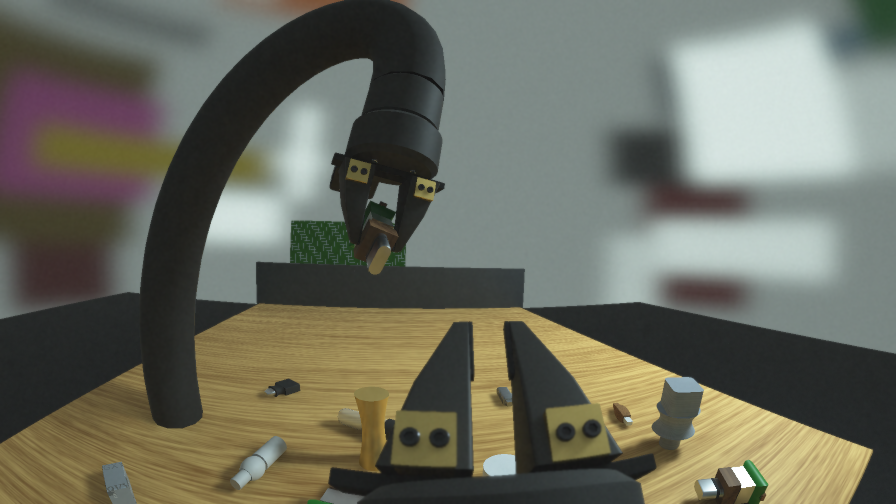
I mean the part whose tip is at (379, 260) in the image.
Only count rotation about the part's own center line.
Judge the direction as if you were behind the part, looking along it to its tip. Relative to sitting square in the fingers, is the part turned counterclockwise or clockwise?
Counterclockwise
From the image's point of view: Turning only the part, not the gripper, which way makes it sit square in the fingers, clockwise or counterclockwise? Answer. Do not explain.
Counterclockwise
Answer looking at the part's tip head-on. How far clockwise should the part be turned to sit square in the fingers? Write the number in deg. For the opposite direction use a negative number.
-10
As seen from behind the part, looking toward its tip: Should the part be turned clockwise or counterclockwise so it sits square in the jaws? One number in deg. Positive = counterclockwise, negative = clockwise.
-10
